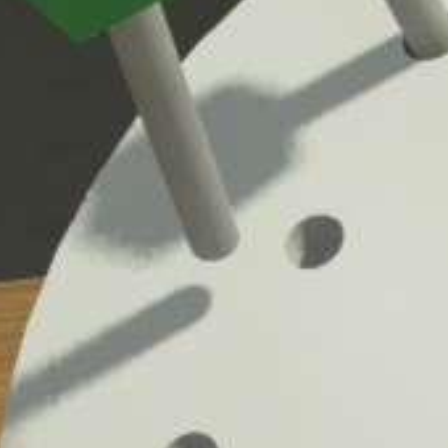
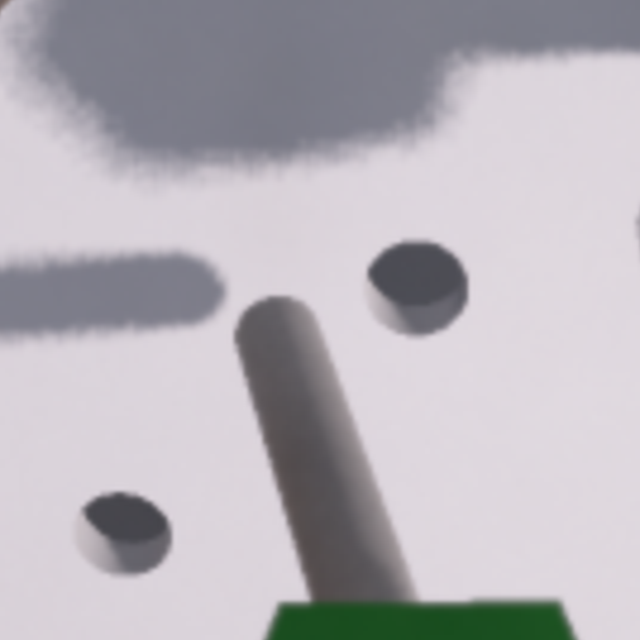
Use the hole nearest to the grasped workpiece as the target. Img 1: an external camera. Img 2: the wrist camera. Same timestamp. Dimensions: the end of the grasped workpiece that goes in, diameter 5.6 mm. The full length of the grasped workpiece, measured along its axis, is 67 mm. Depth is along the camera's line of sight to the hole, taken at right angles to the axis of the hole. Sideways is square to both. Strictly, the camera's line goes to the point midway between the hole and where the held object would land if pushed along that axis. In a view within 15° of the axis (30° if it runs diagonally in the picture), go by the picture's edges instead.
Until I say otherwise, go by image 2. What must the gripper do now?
Swing the grasped workpiece's rear end 11° left, pivoting on its tip. Move the grasped workpiece 9.0 mm right. Then slide it straight in.

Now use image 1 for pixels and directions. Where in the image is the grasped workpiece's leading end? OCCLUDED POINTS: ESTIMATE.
[214, 240]

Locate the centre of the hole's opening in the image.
[314, 241]

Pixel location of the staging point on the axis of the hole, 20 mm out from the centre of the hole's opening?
[243, 138]

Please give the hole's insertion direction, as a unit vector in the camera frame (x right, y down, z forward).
[0.39, 0.48, 0.79]

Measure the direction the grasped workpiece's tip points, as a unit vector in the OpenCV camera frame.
[0.21, 0.55, 0.80]

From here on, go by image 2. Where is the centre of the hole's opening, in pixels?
[416, 288]

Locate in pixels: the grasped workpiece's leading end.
[277, 335]

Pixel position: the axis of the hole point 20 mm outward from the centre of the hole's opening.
[417, 435]

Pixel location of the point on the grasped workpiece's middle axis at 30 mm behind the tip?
[359, 583]

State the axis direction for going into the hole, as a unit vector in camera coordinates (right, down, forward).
[-0.02, -0.57, 0.82]

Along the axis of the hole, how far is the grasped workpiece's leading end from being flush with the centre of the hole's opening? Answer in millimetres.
7.4 mm

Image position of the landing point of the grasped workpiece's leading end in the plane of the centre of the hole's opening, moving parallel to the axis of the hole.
[282, 285]

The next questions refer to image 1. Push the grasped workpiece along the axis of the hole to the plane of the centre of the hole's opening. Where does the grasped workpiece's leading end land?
[241, 276]
